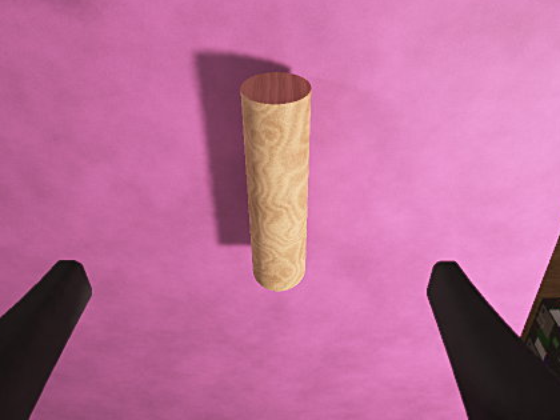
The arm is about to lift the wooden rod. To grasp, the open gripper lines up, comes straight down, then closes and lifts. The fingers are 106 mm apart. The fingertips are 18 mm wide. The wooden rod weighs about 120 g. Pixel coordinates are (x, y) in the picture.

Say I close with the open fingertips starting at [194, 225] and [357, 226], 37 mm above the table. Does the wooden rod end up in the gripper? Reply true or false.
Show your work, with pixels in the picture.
Way in: clear.
The fingers overlap it by 4 mm from their tips.
They meet a corner or a slope.
That's too steep for friction to hold.
Answer: false
